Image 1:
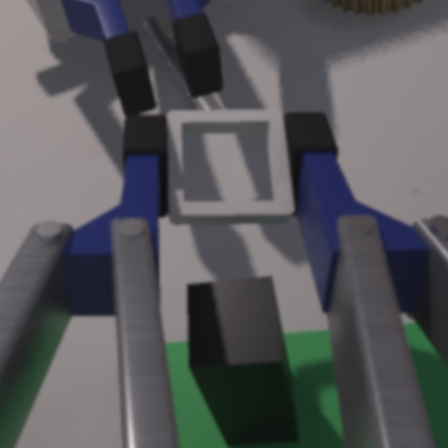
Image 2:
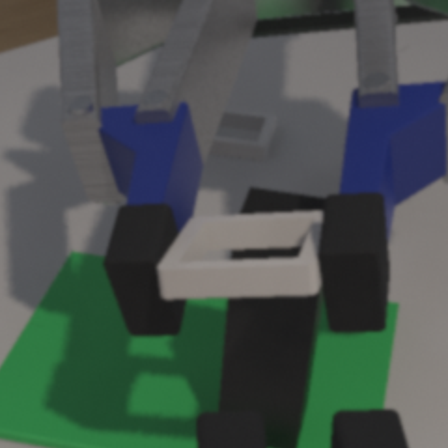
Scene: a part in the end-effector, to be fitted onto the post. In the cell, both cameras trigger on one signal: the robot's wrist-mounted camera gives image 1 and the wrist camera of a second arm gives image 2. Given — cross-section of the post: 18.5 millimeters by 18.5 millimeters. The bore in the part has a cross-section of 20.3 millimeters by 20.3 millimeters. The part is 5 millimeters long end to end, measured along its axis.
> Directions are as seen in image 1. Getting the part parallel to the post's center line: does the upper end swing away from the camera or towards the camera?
away

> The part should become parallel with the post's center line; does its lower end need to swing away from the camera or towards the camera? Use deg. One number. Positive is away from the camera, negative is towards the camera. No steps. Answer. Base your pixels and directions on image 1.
-10.3

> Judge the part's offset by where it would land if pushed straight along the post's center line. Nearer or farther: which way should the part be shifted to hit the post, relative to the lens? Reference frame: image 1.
Nearer

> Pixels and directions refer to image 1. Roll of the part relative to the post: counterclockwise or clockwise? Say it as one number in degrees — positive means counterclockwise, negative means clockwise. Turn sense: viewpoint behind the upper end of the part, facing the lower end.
0.0

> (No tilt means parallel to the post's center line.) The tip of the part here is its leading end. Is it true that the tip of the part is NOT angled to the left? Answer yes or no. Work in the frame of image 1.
no

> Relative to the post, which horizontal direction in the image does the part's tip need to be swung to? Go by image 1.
Right
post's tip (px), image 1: (231, 320)
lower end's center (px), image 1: (226, 171)
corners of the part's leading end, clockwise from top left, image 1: (167, 123), (278, 121), (290, 224), (169, 225)
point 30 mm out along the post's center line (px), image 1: (207, 247)
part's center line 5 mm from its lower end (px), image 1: (227, 160)
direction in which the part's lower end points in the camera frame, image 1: [0.02, 0.52, 0.85]
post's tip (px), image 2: (287, 213)
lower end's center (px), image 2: (251, 268)
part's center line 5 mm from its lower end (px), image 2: (248, 241)
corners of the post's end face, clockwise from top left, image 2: (250, 186), (338, 199), (326, 242), (233, 228)
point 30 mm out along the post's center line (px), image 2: (304, 67)
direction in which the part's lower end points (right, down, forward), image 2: [0.13, 0.87, 0.48]
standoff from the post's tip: 0.0062 m
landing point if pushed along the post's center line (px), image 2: (248, 298)
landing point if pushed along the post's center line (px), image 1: (229, 186)

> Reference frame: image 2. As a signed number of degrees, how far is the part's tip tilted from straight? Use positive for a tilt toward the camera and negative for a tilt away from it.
+9.6°

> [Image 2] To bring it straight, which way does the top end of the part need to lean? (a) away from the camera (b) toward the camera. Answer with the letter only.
b
